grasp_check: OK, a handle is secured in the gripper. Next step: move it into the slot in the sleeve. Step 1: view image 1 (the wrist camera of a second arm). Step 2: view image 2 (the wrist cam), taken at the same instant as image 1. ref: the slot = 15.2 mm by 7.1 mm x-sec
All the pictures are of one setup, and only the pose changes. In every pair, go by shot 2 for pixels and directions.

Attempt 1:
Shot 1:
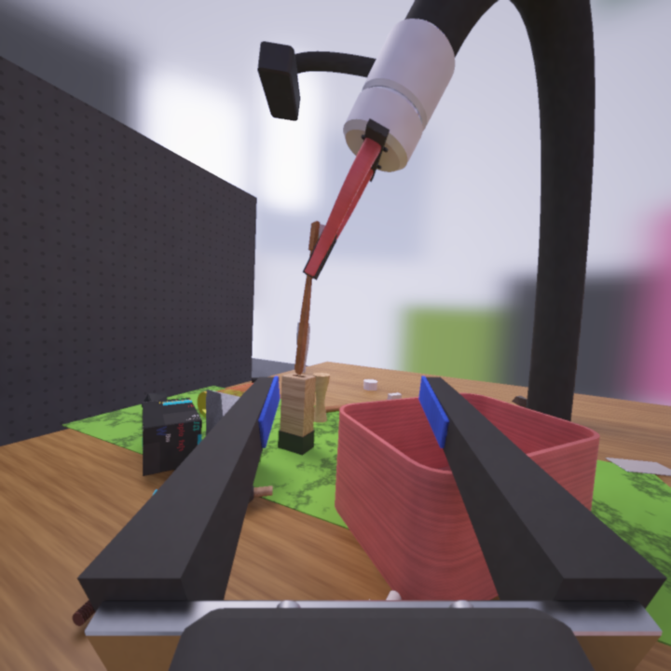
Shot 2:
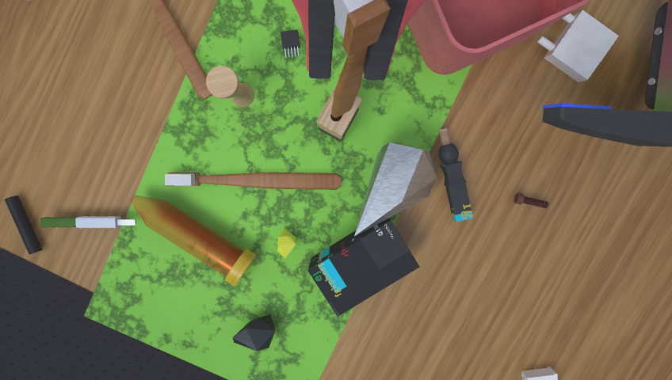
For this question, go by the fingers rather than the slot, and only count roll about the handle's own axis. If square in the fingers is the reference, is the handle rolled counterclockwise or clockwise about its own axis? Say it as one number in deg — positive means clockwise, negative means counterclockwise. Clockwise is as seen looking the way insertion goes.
-29
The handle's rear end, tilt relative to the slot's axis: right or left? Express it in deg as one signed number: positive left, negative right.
-2
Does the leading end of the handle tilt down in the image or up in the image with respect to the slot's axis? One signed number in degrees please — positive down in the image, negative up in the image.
4
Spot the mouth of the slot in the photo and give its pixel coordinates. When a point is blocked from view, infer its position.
[339, 110]
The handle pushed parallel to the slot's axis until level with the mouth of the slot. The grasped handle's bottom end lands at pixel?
[341, 111]
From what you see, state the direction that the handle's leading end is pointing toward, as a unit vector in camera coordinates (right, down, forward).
[-0.04, -0.01, 1.00]

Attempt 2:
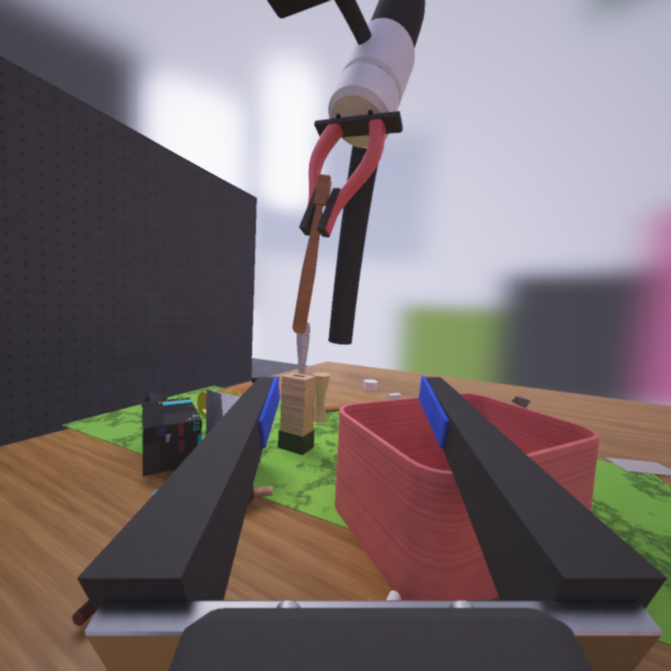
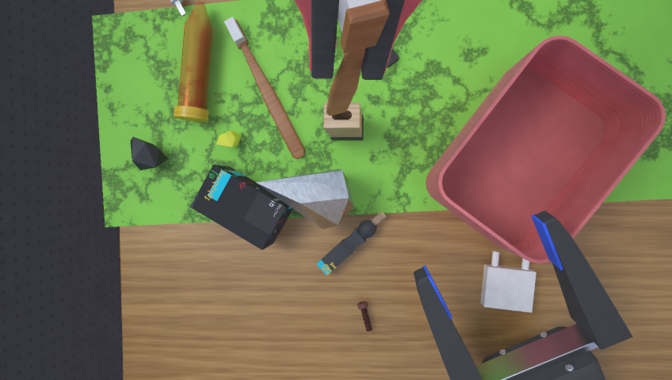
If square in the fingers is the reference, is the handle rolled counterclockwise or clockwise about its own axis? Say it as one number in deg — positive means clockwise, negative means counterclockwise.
-16
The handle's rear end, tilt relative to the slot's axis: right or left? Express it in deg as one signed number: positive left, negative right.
-9
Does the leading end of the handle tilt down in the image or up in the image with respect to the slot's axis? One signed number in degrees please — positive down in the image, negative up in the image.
0
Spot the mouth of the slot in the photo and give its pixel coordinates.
[341, 115]
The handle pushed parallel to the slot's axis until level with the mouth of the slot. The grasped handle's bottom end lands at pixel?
[341, 121]
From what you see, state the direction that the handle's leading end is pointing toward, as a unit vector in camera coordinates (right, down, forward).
[-0.06, -0.02, 1.00]

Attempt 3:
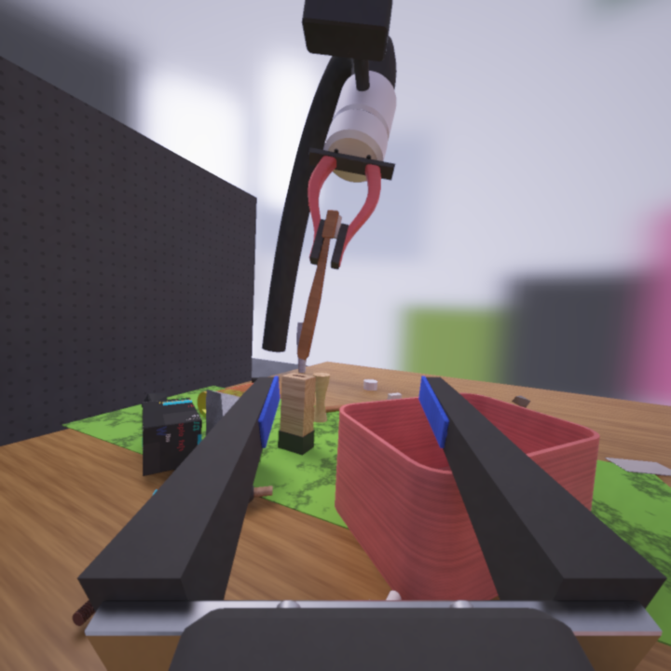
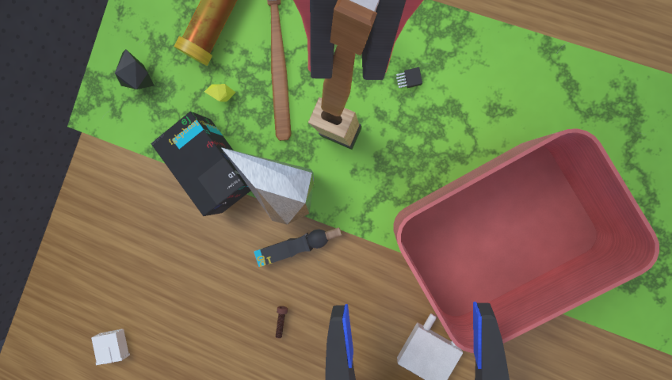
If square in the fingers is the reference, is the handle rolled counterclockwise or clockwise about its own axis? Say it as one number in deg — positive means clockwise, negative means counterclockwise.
22
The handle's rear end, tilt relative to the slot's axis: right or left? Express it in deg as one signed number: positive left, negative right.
-10
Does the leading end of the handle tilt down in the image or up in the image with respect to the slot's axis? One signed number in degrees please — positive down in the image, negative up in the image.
0
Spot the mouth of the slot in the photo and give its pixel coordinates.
[331, 117]
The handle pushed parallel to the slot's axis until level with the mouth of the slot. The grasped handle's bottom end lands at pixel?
[334, 115]
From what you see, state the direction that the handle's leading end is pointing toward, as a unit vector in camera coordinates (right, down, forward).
[-0.06, -0.02, 1.00]

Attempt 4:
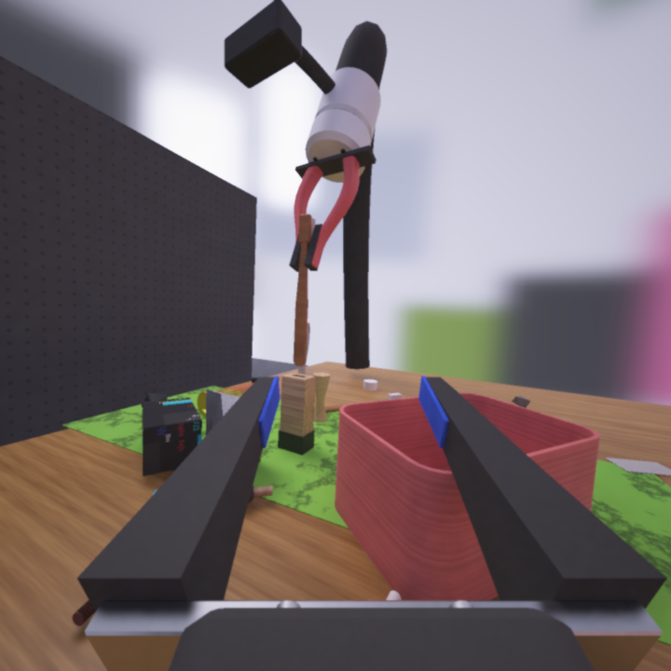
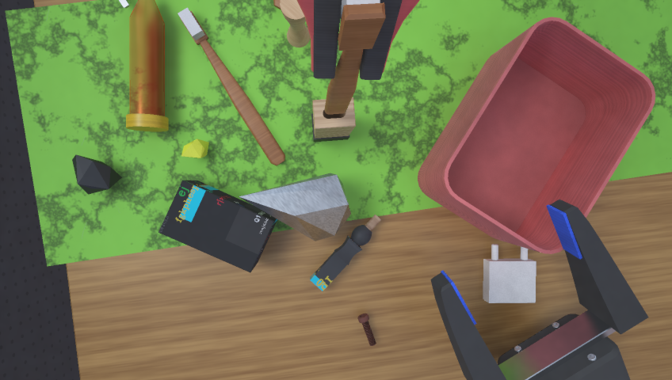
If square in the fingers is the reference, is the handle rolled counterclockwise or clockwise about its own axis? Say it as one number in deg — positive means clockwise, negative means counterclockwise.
-5
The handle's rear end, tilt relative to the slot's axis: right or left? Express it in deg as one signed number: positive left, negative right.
0
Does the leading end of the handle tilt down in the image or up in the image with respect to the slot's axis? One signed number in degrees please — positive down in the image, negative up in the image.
0
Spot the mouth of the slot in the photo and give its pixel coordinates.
[334, 112]
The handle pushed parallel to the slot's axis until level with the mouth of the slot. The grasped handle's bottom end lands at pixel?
[334, 113]
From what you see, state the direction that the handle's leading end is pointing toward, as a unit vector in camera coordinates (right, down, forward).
[-0.06, -0.02, 1.00]

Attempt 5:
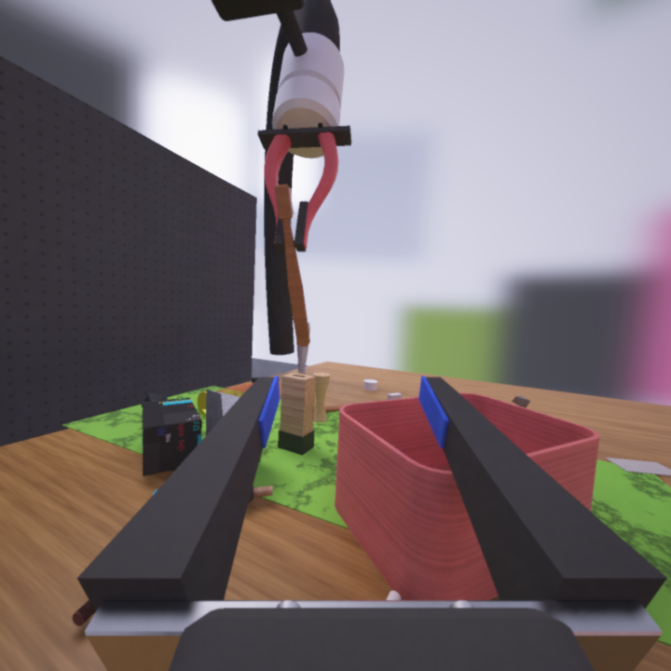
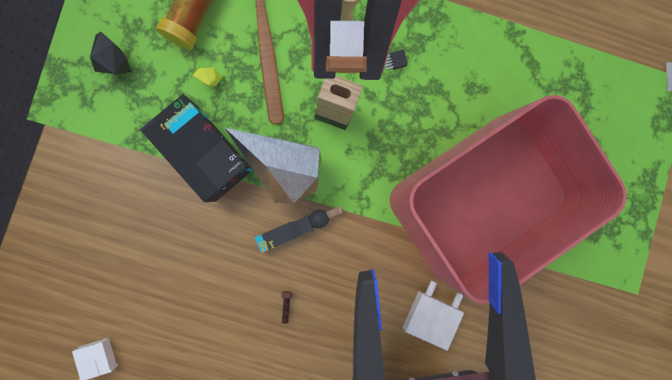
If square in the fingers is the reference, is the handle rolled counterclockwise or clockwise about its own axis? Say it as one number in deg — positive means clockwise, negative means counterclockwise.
-1
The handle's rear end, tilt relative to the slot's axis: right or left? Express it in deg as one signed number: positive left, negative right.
0
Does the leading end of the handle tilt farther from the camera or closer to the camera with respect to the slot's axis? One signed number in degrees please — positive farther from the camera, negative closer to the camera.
19
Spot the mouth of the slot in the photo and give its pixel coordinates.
[340, 91]
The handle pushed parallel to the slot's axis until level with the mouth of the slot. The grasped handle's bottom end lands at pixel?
[343, 81]
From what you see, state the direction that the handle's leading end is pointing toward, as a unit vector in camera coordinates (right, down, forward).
[0.03, -0.29, 0.96]

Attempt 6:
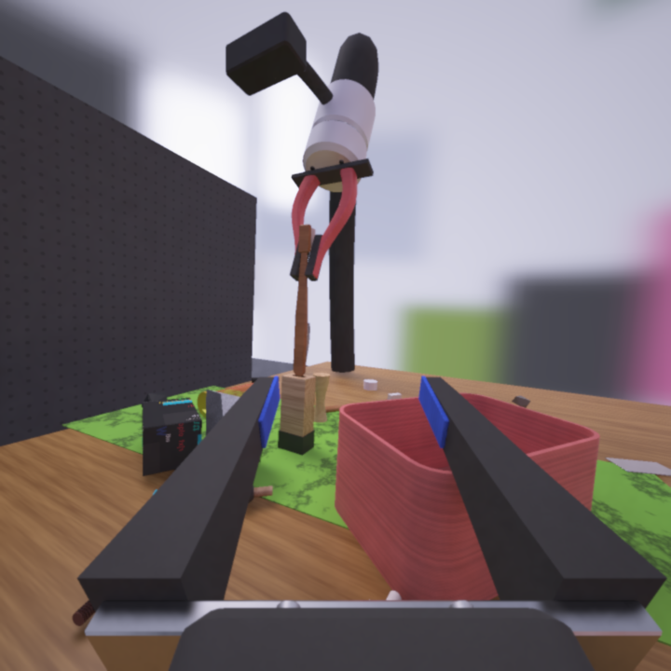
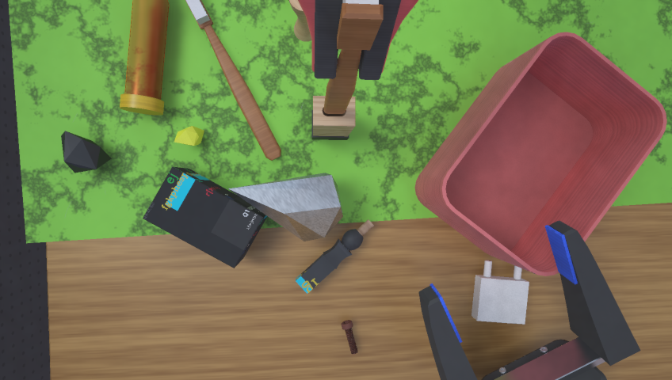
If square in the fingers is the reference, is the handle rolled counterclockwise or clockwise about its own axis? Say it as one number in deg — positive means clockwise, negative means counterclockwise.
0
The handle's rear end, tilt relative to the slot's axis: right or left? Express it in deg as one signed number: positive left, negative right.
0
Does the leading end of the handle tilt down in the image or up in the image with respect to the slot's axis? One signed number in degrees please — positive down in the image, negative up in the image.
0
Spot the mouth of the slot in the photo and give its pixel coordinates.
[334, 110]
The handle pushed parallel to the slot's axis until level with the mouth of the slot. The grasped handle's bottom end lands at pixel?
[334, 110]
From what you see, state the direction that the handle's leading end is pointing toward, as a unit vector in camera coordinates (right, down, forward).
[-0.06, -0.02, 1.00]
